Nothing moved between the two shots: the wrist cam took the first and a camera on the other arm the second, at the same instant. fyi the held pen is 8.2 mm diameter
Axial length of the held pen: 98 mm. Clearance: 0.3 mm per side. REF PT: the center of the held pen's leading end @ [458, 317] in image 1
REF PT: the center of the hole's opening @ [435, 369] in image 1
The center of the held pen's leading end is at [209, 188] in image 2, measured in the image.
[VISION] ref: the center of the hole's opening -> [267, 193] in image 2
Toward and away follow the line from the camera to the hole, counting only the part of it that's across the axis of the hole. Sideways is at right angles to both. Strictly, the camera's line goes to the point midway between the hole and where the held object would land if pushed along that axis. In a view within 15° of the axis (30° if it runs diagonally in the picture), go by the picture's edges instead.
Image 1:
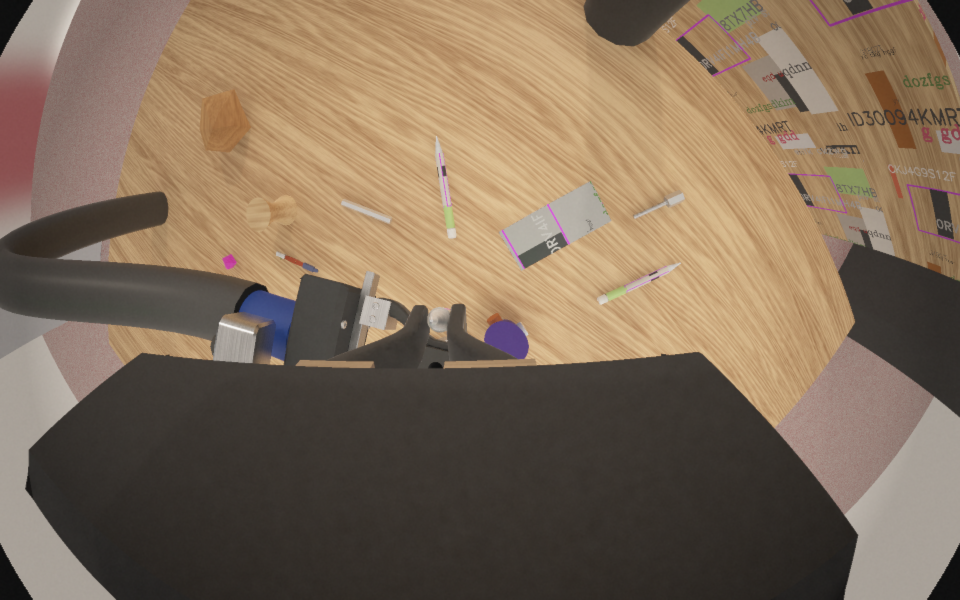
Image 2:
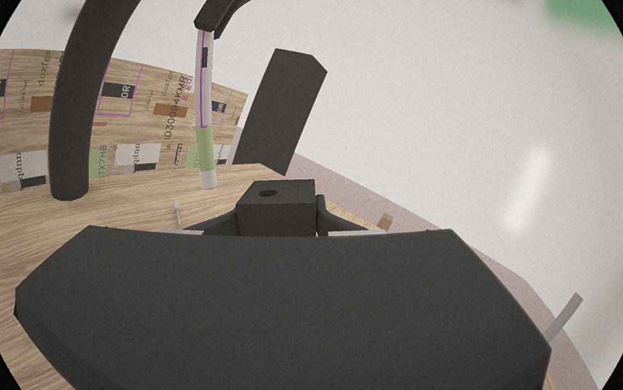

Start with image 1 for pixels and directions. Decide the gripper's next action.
Swing the held pen's rear end 2.1° up in the image, pivoting on its leading end. Shift the held pen 13.1 mm left and 29.4 mm down in the image. Then push it straight in.
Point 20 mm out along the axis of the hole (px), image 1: [429, 374]
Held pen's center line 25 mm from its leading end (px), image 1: [454, 318]
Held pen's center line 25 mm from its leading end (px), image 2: [204, 138]
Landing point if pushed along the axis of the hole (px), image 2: [209, 190]
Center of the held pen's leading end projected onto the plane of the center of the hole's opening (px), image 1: [458, 317]

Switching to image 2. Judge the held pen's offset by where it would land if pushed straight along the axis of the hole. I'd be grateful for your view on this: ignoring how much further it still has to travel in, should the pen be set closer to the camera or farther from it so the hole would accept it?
closer
